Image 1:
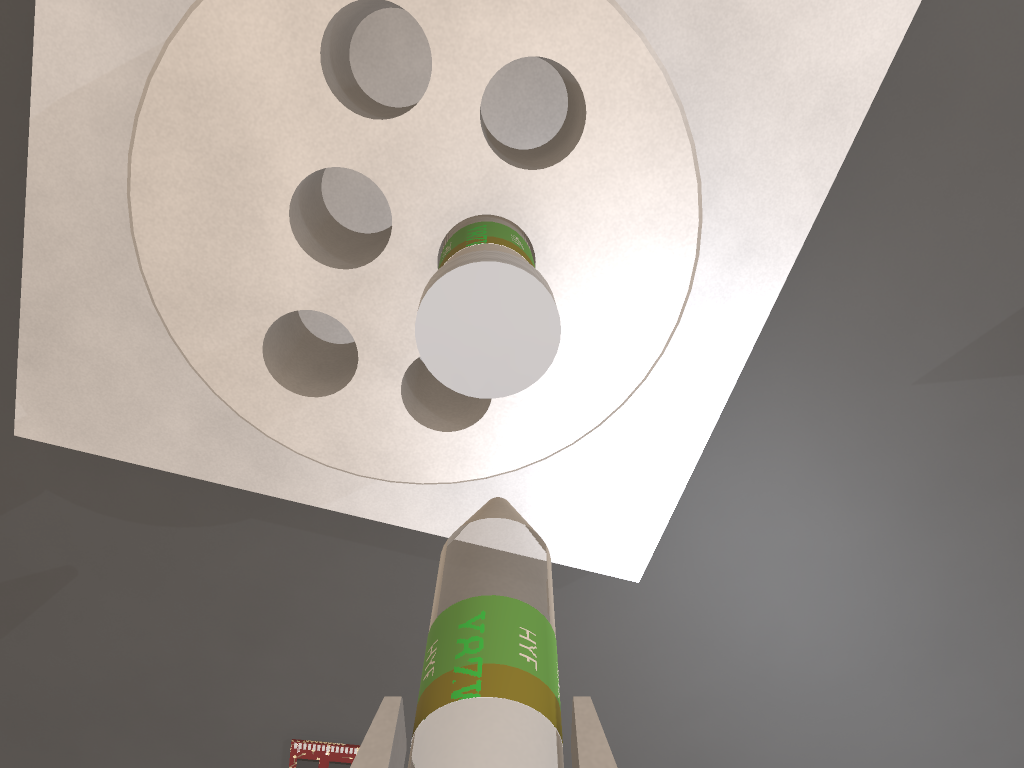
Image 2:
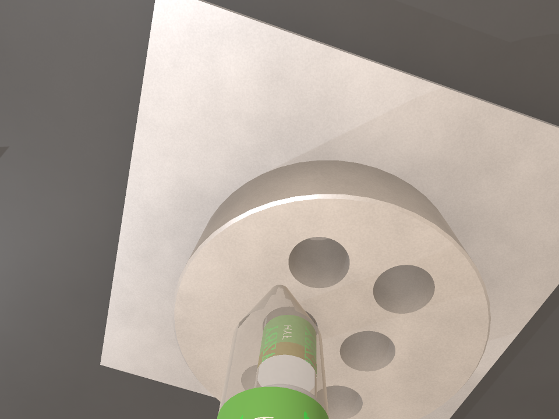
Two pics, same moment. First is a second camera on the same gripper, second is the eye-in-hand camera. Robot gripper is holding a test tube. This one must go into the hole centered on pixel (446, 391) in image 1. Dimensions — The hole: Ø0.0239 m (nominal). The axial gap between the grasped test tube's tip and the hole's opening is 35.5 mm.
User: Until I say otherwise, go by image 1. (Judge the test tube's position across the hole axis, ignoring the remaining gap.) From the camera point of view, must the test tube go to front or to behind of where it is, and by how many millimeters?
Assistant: To front, 12.0 mm

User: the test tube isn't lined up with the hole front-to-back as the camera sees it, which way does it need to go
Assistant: forward, toward the camera

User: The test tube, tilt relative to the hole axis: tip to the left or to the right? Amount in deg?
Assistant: Right, 3°

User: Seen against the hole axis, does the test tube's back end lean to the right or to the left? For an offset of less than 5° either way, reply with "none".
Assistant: none

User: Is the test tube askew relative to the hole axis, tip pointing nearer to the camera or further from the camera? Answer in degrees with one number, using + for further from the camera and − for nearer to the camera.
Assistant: 0

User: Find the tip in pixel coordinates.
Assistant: (498, 507)

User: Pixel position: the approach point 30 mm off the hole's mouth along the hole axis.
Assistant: (441, 447)

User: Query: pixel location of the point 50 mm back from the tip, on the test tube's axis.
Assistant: (490, 679)

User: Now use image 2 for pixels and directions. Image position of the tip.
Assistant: (279, 292)

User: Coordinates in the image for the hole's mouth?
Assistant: (318, 263)

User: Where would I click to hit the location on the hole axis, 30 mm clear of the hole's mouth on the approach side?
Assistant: (320, 315)

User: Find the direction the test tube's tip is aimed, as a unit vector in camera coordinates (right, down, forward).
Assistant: [0.03, -0.44, 0.90]

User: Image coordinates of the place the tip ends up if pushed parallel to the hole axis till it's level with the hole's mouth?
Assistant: (286, 234)

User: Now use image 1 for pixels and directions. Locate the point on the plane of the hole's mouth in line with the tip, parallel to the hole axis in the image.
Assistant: (495, 433)

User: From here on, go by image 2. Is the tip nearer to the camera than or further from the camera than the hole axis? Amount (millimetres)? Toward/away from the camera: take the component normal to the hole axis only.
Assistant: Nearer, 12.5 mm

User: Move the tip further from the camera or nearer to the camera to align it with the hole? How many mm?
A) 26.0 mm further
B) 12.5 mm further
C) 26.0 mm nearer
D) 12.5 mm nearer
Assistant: B
